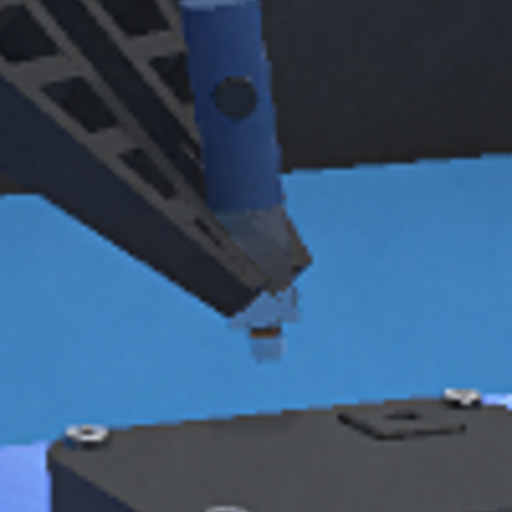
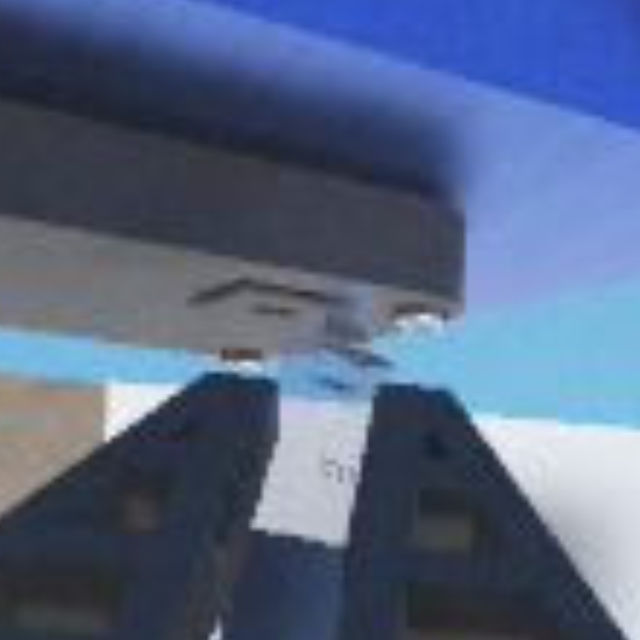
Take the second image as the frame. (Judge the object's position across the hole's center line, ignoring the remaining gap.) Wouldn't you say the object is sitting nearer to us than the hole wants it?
Yes
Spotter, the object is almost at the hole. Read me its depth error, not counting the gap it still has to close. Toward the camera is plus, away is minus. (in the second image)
+22.6 mm
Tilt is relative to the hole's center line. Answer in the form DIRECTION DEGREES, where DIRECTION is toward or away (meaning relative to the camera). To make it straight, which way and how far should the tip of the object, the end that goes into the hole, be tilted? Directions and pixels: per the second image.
toward 5
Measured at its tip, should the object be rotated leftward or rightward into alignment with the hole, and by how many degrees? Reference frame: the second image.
Leftward, 9°
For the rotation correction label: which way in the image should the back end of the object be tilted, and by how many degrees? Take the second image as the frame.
Right, 9°
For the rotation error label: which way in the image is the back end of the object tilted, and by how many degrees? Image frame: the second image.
Left, 9°
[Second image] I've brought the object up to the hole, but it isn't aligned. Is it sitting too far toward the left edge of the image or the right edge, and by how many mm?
The right edge, 6.7 mm
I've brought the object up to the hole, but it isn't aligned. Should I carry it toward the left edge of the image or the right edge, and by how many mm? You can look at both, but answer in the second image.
The left edge, 6.7 mm
